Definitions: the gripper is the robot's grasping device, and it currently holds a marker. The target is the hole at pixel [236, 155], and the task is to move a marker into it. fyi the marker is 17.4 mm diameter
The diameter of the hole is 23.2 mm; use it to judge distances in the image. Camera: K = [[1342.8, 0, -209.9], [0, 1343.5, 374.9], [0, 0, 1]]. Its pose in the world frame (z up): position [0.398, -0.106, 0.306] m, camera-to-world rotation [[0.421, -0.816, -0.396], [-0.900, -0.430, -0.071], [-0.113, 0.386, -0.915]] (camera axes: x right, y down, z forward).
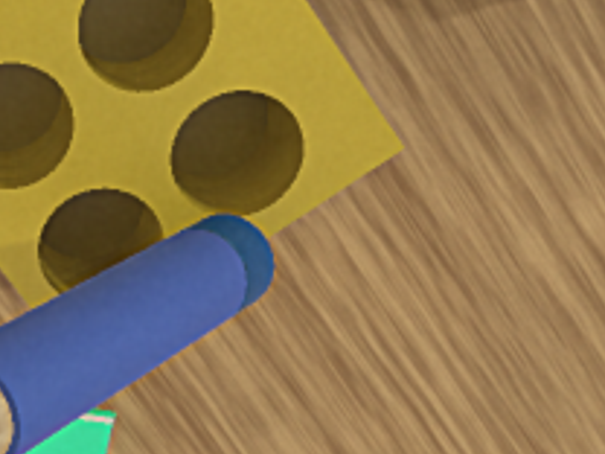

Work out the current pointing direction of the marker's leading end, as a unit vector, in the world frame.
[0.27, -0.51, -0.82]

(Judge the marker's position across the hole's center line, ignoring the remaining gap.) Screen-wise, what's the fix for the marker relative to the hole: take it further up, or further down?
Take it further up on the screen.

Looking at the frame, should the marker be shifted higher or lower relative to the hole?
Higher

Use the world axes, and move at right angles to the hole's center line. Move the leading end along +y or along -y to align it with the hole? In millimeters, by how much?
+y, 6.2 mm

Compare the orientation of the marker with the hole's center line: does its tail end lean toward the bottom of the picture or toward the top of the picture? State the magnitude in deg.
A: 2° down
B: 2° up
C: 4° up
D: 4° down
A

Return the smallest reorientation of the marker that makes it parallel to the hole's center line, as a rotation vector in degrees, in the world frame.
[31, 17, 0]

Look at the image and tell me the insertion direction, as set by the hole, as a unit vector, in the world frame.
[0.00, 0.00, -1.00]

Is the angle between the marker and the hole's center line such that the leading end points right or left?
right

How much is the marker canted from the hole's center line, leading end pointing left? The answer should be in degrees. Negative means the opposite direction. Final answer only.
-35
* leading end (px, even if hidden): [229, 260]
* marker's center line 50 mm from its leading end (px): [84, 345]
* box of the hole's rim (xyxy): [170, 90, 303, 217]
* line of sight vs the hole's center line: 18°
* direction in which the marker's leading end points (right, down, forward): [0.66, -0.32, 0.68]
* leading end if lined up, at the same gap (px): [247, 167]
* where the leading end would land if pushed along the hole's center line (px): [219, 244]
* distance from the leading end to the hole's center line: 16.8 mm
